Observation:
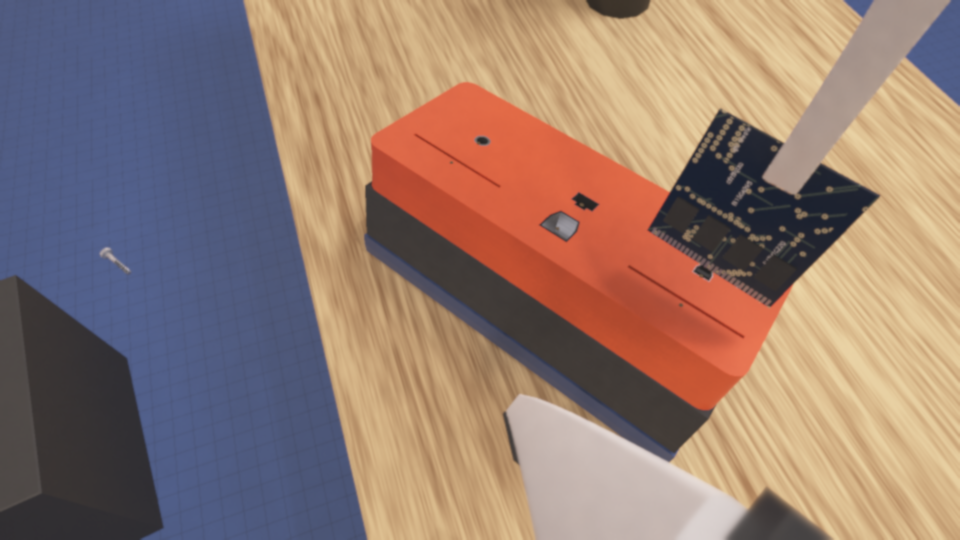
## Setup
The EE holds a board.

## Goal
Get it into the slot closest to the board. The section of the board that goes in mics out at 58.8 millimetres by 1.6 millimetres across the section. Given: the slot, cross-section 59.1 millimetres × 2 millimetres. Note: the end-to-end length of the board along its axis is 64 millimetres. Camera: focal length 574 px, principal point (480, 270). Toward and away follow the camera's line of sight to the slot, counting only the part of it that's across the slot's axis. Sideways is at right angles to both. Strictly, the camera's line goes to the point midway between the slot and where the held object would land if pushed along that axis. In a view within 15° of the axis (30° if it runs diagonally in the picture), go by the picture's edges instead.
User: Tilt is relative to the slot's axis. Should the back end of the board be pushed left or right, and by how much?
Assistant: Left, 3°

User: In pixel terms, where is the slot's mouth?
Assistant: (684, 300)

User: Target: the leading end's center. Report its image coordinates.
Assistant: (706, 267)

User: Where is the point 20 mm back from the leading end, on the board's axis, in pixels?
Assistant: (730, 236)

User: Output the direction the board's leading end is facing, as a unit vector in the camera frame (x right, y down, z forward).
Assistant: [-0.18, 0.62, 0.77]

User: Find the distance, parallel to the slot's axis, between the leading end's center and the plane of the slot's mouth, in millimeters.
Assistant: 24 mm

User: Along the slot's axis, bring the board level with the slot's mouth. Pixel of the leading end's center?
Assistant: (684, 300)
